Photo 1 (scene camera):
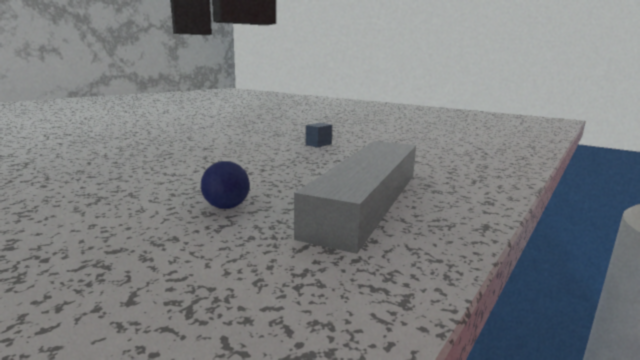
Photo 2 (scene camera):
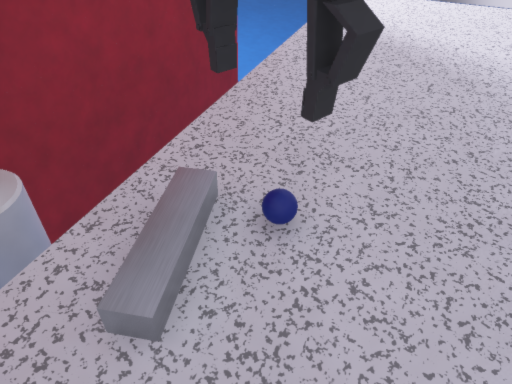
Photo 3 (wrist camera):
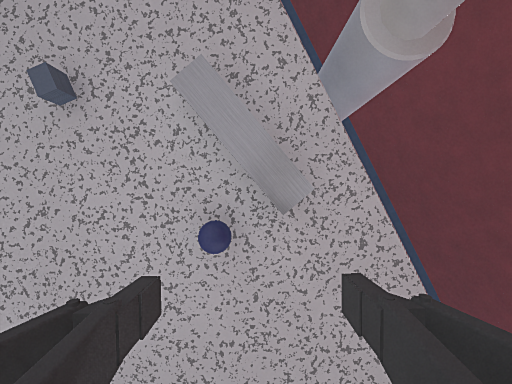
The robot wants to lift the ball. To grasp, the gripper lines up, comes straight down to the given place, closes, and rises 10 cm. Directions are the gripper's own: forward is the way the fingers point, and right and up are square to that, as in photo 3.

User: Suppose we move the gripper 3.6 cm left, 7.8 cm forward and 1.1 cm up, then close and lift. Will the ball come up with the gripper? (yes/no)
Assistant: no

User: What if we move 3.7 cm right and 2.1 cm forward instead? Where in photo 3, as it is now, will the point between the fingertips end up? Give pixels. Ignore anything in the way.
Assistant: (308, 277)

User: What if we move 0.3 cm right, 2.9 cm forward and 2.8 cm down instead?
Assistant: (256, 314)

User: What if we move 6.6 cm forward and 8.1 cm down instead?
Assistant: (253, 351)

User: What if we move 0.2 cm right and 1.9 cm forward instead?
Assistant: (255, 279)

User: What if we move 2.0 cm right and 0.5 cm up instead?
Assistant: (286, 284)

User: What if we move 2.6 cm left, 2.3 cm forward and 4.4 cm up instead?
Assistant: (211, 211)

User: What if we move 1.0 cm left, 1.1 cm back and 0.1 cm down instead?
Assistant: (231, 306)

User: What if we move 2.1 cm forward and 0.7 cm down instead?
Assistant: (252, 289)
